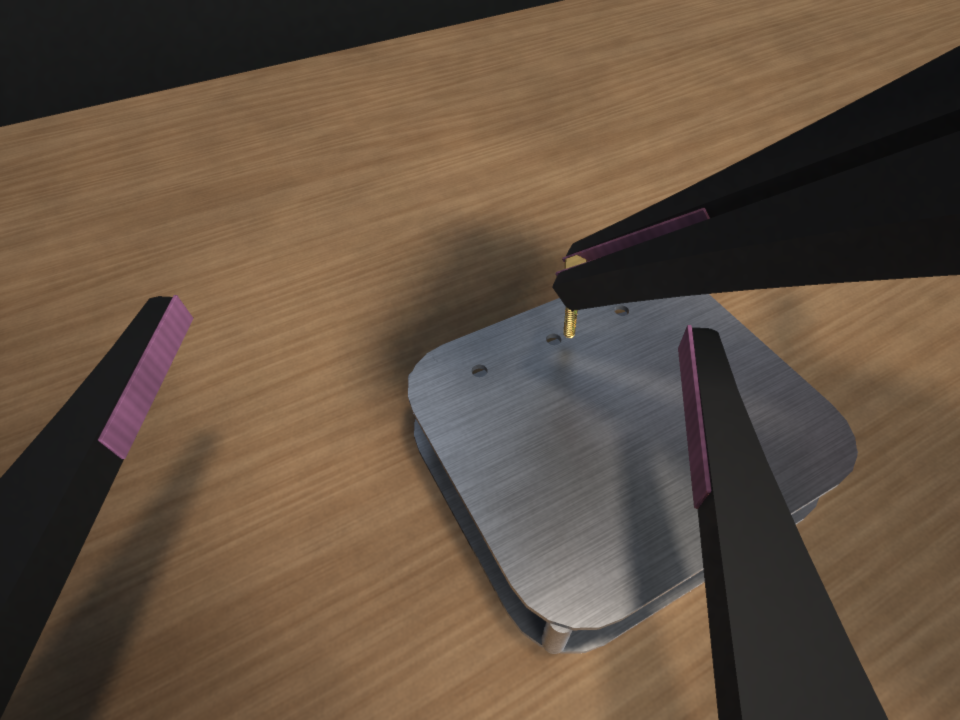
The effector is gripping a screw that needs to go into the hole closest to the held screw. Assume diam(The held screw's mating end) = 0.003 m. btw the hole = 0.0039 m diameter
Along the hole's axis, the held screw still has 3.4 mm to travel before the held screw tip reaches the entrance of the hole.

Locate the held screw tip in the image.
(569,333)

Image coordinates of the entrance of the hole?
(553,339)

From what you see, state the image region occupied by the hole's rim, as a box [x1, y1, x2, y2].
[546, 333, 561, 345]

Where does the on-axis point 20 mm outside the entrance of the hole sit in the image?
(562,281)

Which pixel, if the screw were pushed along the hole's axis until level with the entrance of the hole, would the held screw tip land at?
(567,342)

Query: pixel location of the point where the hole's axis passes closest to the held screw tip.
(555,330)

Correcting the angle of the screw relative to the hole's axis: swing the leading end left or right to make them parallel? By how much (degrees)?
left, 3°

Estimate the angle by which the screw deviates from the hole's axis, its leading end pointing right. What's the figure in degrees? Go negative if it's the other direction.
3

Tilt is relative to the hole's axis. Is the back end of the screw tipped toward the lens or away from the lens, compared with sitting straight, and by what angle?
Toward the lens, 11°

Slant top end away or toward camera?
away

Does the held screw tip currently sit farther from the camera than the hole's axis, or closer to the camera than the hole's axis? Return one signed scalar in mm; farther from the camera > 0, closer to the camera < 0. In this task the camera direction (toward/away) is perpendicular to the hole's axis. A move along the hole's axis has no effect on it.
-0.3
